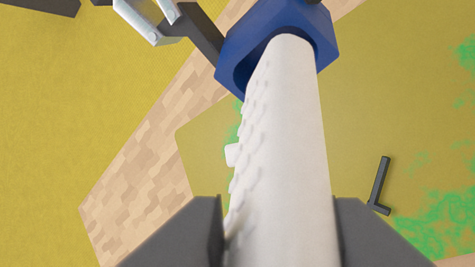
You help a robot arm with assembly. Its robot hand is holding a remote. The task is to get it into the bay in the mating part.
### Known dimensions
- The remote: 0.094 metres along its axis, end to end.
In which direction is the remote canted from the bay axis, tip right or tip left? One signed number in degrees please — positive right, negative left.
0
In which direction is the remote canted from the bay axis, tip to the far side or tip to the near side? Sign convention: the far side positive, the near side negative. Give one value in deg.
0
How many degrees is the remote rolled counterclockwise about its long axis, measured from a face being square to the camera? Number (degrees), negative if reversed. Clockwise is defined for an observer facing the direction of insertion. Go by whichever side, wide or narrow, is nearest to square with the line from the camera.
-25
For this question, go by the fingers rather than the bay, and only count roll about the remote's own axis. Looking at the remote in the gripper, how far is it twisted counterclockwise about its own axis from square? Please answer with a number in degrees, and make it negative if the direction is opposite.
-26
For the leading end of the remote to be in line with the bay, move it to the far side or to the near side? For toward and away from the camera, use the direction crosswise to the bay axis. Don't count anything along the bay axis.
far side
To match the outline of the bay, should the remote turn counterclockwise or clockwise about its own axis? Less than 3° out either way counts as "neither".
clockwise
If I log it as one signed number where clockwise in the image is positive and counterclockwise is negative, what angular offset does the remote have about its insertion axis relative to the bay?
-20°
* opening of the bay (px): [274, 65]
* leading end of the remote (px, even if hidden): [278, 72]
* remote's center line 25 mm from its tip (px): [277, 112]
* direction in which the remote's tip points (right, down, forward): [0.07, -0.62, 0.79]
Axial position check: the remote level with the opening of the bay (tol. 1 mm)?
no
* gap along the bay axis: 8.1 mm
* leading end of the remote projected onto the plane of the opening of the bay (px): [279, 61]
